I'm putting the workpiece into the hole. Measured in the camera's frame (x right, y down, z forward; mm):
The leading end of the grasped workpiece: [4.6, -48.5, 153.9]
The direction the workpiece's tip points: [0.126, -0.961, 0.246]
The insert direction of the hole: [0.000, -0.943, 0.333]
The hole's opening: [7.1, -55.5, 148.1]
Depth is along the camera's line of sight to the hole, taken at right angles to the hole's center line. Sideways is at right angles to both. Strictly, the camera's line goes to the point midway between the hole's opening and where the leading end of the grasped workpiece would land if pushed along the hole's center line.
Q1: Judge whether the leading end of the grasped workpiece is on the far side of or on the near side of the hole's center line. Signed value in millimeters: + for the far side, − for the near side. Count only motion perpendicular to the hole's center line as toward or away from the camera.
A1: +7.7
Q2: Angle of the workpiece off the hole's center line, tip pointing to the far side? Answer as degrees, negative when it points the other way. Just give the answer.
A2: -5
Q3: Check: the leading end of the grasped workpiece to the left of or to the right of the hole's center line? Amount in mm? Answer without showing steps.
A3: Left, 2.9 mm
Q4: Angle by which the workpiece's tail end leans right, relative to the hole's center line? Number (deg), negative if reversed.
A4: -7
